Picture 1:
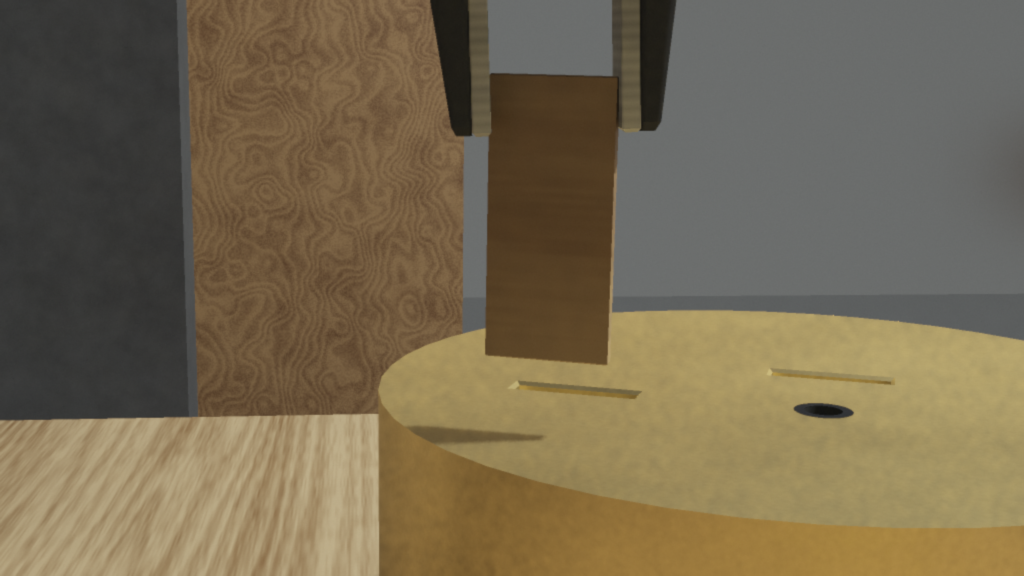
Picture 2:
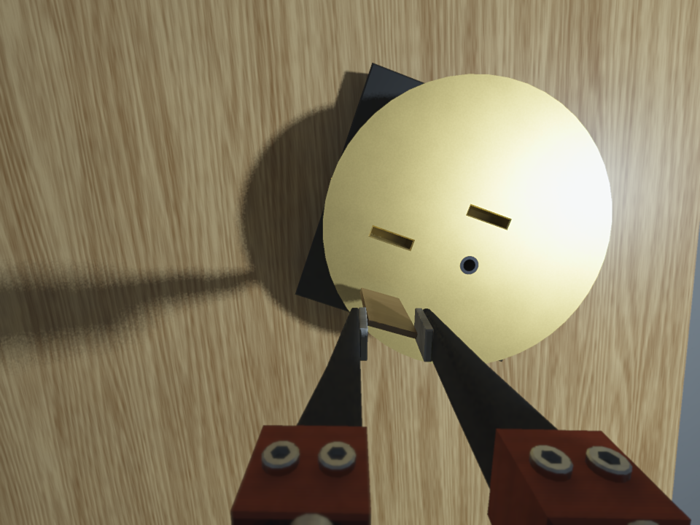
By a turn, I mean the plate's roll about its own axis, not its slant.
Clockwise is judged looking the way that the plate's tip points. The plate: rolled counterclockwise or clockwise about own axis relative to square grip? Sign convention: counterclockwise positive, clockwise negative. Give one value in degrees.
-16
